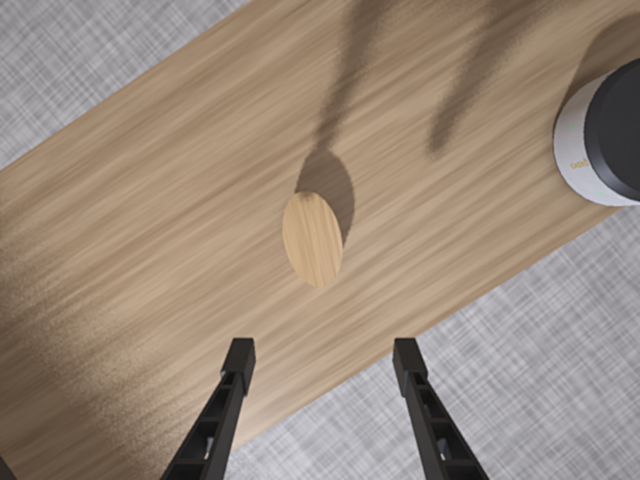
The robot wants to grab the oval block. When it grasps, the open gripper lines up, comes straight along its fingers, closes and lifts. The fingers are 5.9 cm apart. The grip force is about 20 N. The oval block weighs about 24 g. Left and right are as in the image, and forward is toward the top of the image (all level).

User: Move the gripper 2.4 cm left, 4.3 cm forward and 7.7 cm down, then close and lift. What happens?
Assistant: A finger hits the oval block on the way in.

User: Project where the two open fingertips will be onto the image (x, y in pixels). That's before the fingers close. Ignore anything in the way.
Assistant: (242, 240) and (332, 240)
